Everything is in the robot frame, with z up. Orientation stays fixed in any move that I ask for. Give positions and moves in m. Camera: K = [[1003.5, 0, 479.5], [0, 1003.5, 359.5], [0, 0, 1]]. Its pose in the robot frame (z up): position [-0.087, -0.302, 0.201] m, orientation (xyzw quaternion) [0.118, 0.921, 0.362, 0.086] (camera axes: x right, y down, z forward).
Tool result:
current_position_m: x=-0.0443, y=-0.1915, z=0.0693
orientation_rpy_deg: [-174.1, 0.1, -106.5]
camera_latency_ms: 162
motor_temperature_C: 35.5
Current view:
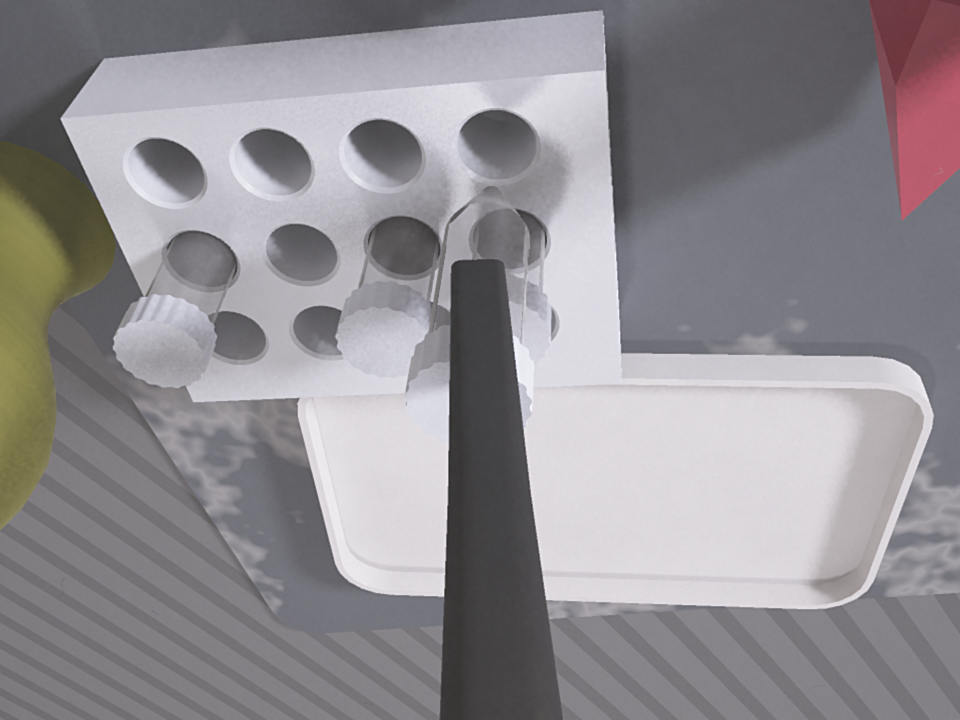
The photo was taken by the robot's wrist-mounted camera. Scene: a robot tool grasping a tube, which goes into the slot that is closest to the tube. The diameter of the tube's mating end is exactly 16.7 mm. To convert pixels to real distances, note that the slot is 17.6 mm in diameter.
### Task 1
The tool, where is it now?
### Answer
x=-0.0443, y=-0.1915, z=0.0693
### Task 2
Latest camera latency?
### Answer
162 ms
